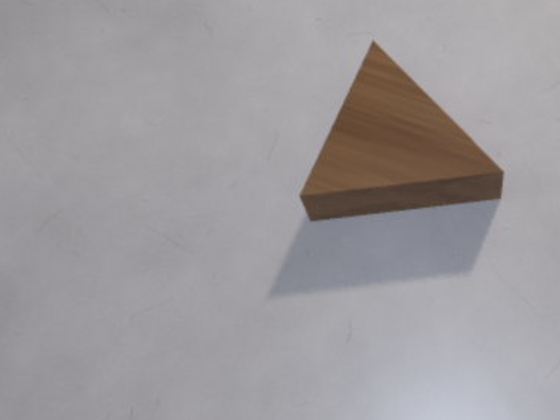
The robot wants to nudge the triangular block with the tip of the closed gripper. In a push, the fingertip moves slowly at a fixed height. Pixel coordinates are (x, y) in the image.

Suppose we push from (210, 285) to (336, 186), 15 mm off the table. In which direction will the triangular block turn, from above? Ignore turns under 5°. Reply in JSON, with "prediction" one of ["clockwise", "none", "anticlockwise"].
{"prediction": "none"}
